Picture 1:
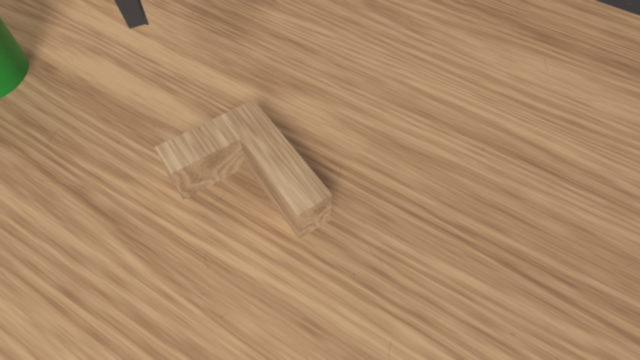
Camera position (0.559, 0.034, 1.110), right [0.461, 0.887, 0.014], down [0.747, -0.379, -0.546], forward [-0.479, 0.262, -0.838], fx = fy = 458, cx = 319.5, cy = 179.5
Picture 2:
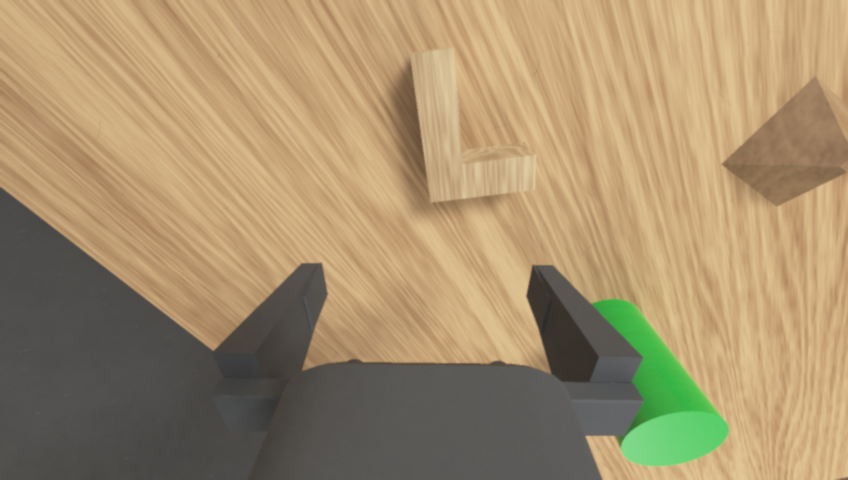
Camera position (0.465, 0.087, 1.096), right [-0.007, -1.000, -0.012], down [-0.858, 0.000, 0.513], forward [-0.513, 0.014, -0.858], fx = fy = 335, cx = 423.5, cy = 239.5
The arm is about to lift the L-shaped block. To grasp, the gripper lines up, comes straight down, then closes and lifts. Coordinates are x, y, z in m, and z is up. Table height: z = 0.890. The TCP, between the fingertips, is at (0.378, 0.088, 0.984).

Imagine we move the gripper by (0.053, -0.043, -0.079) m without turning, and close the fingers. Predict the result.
A finger hits the L-shaped block on the way in.

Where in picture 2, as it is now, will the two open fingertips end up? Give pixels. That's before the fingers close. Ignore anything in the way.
(427, 109) and (586, 110)
